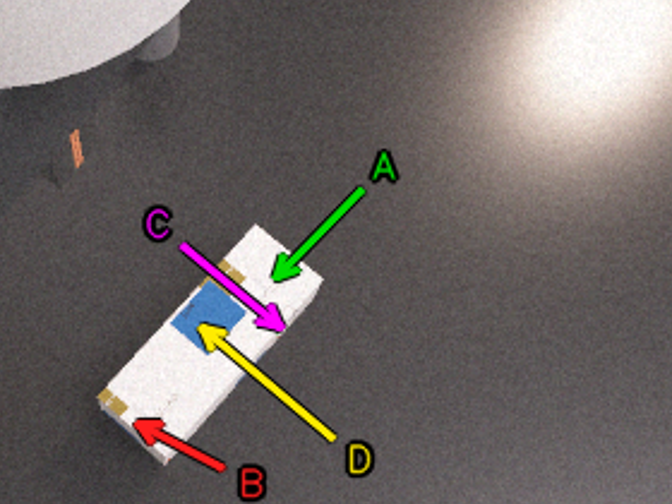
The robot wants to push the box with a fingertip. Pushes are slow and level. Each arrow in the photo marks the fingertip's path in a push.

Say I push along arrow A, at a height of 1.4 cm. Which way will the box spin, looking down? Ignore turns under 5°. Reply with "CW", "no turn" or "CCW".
no turn
